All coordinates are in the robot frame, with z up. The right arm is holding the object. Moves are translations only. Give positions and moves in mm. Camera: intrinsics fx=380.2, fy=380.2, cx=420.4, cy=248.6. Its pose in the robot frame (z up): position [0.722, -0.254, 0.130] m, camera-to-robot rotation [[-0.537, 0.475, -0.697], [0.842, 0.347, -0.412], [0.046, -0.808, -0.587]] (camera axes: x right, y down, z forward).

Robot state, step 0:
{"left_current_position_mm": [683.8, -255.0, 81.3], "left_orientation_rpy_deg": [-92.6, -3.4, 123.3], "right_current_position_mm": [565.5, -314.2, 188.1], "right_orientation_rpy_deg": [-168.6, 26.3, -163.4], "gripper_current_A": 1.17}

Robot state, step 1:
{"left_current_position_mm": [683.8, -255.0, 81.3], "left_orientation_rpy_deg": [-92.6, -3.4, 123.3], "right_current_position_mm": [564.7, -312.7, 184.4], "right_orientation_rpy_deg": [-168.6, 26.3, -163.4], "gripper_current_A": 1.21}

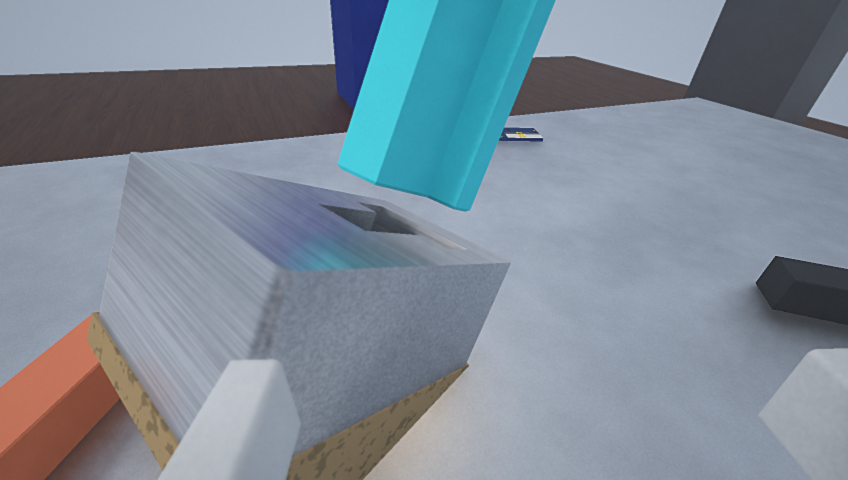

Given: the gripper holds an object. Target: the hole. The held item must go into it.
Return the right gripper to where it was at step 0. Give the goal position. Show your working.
Now at [564.7, -312.7, 184.4]
Move by [0.8, -1.5, 3.7]
x: 564.7 + 0.8 = 565.5
y: -312.7 - 1.5 = -314.2
z: 184.4 + 3.7 = 188.1
Answer: [565.5, -314.2, 188.1]
